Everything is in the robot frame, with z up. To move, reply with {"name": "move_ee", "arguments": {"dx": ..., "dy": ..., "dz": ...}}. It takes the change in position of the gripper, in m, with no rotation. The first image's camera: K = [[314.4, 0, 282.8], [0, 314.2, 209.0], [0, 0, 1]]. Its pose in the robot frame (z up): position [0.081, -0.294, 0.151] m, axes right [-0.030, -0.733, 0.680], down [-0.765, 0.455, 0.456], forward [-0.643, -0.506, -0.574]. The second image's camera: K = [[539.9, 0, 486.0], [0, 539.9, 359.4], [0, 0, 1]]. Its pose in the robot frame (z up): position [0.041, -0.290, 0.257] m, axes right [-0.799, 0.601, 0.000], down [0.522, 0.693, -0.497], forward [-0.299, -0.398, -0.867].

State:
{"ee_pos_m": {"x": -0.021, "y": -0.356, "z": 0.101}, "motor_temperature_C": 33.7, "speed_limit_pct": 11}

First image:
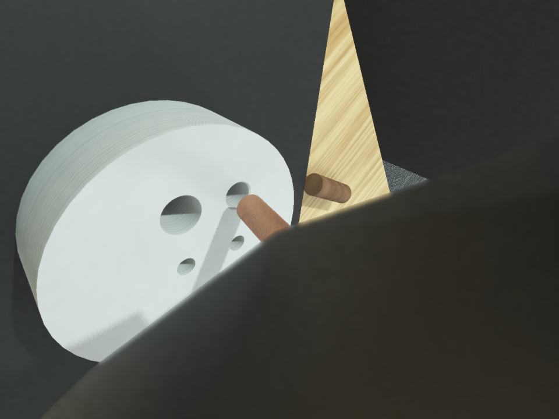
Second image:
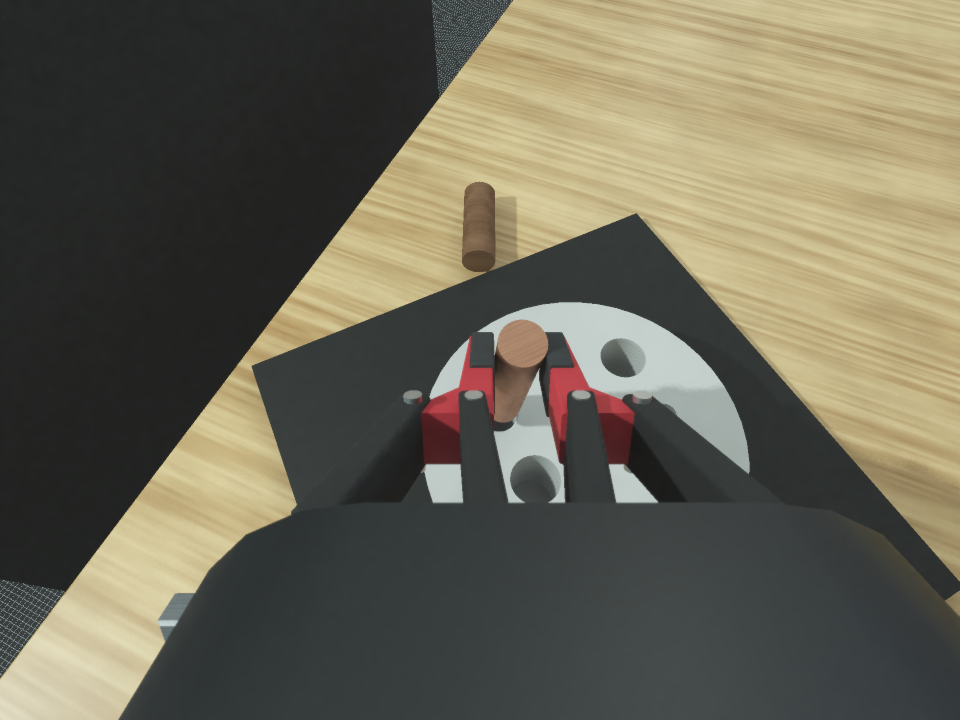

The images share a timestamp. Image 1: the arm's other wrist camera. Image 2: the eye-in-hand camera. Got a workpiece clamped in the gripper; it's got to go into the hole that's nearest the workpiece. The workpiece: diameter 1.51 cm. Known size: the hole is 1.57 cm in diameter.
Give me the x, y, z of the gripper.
{"x": -0.021, "y": -0.356, "z": 0.101}
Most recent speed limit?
11%
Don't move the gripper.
{"name": "move_ee", "arguments": {"dx": 0.000, "dy": 0.000, "dz": 0.000}}
